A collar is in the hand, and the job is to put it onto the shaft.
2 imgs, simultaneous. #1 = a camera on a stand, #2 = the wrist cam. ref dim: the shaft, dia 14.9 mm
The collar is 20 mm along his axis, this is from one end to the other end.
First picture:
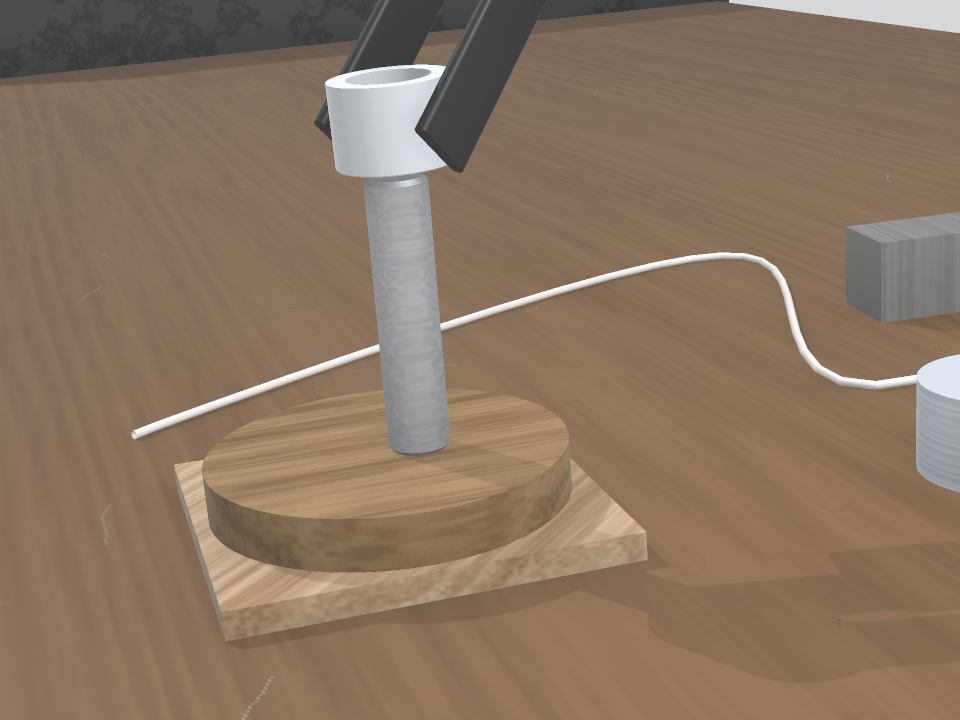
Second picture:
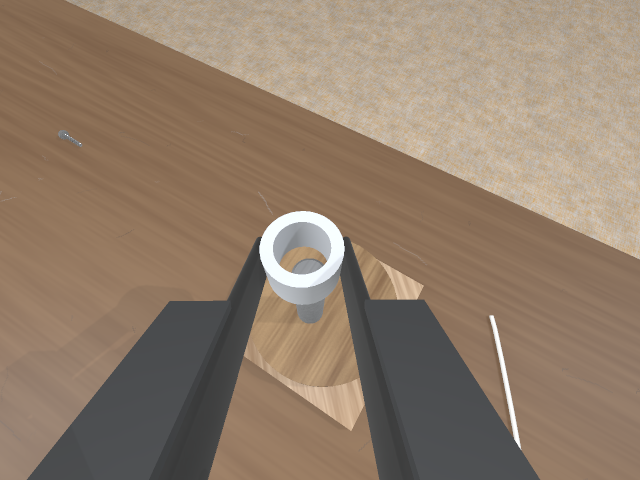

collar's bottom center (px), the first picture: (398, 162)
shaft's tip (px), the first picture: (395, 176)
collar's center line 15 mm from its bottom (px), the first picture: (390, 97)
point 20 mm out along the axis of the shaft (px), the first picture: (387, 89)
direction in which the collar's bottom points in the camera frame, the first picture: [0.10, 0.94, 0.33]
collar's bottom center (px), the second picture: (303, 269)
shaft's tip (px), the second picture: (309, 274)
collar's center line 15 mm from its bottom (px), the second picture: (302, 253)
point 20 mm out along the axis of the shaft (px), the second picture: (309, 255)
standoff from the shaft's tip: 3.5 mm
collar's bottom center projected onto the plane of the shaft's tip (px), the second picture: (303, 272)
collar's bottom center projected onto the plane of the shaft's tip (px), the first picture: (399, 178)
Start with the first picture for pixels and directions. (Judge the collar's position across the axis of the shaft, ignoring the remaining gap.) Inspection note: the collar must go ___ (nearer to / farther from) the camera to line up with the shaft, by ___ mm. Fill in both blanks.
Farther from, 2.3 mm
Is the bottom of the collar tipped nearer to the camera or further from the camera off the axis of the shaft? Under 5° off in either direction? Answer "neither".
neither
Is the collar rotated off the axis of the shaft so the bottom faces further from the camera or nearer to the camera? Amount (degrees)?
further, 2°
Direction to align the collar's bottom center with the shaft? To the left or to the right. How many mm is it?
left, 0.9 mm
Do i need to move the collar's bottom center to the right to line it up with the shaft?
no
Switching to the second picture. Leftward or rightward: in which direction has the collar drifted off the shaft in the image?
Leftward
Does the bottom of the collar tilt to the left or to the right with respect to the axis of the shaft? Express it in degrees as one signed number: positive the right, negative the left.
0
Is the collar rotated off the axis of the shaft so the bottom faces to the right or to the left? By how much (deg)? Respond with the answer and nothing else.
0°
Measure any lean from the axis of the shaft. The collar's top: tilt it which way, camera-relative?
Toward the camera.
